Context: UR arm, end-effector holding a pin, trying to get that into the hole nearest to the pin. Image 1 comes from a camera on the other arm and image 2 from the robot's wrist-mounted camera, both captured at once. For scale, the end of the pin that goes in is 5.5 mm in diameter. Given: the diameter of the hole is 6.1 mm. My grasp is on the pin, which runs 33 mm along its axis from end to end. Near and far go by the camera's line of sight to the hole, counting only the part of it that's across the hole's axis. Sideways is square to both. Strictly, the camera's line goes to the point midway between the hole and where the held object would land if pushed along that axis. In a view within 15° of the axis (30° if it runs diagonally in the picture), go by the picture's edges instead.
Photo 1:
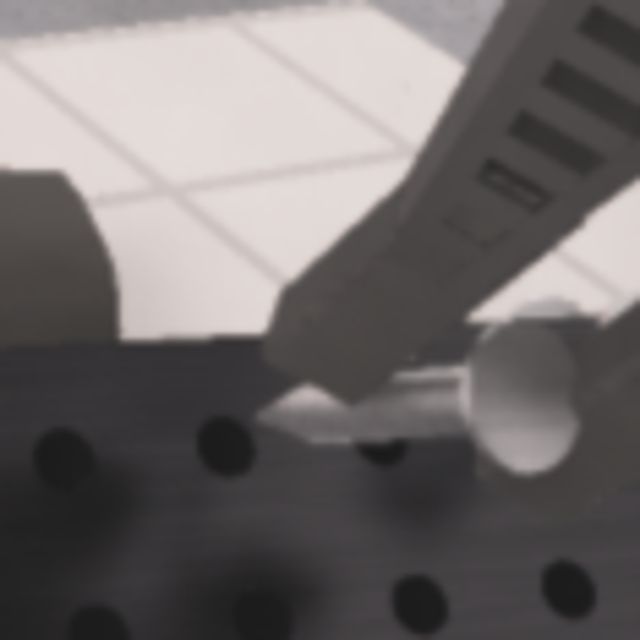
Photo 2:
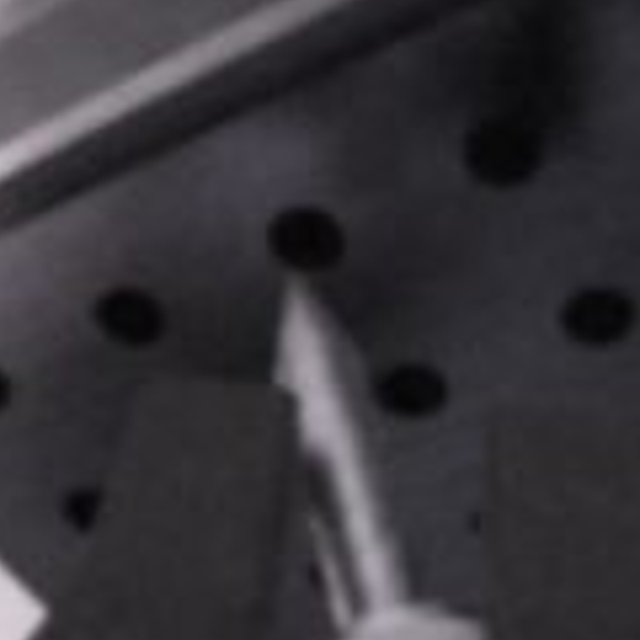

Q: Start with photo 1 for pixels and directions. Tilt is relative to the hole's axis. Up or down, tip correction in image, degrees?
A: Down 18°

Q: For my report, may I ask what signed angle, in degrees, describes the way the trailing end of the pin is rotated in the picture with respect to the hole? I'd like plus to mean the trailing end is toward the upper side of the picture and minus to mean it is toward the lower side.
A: -18°

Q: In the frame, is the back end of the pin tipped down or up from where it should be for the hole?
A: down

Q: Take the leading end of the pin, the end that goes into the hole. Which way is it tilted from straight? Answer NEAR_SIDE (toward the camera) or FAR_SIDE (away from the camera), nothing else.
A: NEAR_SIDE

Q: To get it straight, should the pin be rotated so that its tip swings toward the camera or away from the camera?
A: Away from the camera

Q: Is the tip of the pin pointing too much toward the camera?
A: Yes

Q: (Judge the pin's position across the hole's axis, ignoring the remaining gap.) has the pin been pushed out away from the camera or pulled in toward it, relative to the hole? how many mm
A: pushed out away from the camera, 0.7 mm

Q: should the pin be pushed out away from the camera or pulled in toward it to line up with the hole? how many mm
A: pulled in toward the camera, 0.7 mm

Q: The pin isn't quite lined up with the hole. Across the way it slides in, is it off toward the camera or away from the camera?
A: away
